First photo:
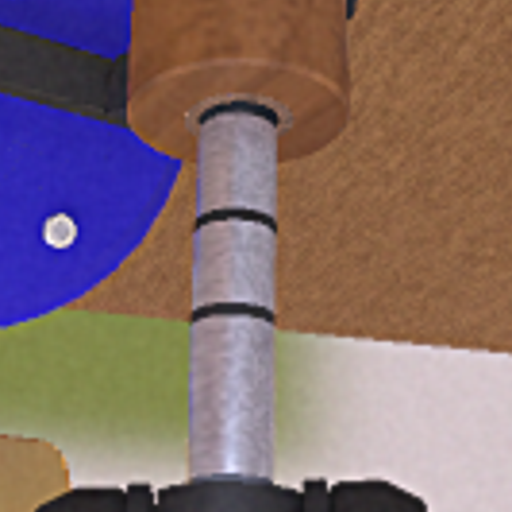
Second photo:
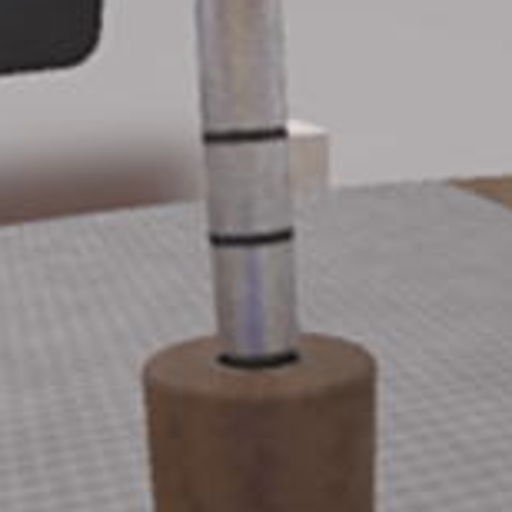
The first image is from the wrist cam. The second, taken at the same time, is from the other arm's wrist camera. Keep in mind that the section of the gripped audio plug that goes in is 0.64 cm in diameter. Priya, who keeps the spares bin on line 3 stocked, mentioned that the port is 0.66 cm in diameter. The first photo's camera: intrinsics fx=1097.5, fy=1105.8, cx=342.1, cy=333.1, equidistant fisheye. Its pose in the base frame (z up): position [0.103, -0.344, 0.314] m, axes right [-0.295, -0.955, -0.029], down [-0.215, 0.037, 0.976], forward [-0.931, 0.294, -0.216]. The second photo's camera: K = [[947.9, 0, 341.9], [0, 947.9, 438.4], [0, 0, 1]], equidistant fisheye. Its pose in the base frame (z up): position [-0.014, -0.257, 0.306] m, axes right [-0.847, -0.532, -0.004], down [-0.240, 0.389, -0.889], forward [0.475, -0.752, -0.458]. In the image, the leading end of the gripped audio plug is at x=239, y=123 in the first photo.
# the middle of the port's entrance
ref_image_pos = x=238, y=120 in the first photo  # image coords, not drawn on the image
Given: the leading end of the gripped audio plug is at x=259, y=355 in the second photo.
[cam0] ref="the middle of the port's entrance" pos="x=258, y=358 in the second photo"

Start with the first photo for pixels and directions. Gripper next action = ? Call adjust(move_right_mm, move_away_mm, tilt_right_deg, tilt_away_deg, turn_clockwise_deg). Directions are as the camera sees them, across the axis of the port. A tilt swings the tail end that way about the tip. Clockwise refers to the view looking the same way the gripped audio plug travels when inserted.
adjust(0.0, 0.0, 2, 1, 0)
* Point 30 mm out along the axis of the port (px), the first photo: x=243, y=493
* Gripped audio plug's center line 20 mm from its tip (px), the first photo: x=232, y=361
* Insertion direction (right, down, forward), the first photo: [-0.04, -0.95, 0.29]
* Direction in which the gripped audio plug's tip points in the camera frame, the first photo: [-0.01, -0.95, 0.31]
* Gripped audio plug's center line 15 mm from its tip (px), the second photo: x=246, y=161
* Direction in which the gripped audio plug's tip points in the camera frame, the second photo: [0.04, 0.93, 0.36]
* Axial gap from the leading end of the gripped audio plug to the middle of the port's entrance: 0.2 mm
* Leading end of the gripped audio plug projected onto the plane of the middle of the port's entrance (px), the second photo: x=259, y=358
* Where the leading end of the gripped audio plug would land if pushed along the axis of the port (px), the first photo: x=239, y=120
